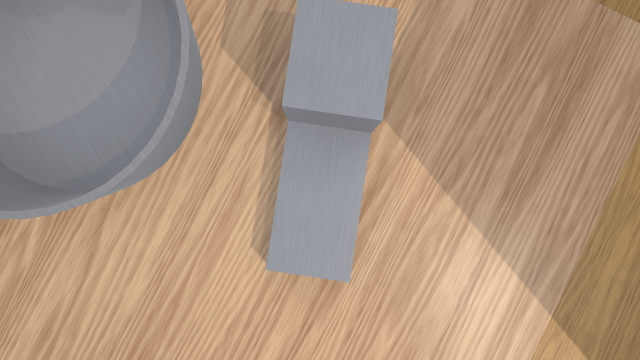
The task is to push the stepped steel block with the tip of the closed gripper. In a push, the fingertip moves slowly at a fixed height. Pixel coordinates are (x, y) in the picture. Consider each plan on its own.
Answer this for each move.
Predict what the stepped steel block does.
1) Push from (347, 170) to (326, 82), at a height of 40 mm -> It slides along with almost no turn.
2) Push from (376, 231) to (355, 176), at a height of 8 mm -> It slides, and turns clockwise by about 10° (seen from above).
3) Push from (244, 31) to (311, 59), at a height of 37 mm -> It slides, and turns clockwise by about 10° (seen from above).
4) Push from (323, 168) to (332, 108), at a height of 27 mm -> It slides along with almost no turn.
